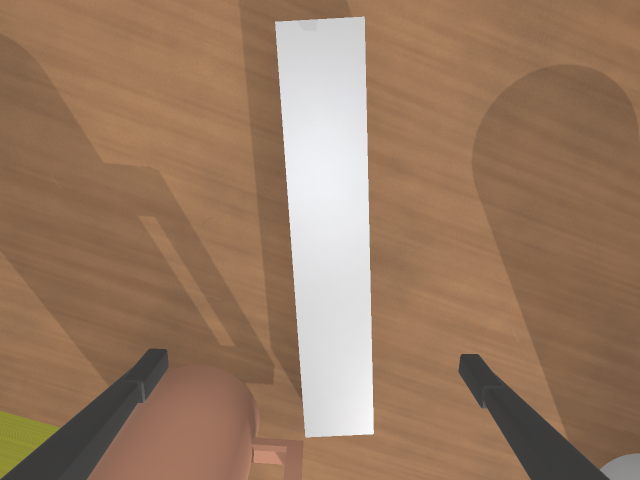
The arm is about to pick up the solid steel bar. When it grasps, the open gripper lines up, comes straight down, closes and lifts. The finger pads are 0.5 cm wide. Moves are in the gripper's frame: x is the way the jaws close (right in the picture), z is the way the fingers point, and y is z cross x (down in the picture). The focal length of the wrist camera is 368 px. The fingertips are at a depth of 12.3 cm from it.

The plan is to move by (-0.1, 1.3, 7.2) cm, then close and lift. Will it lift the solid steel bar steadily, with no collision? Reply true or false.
false
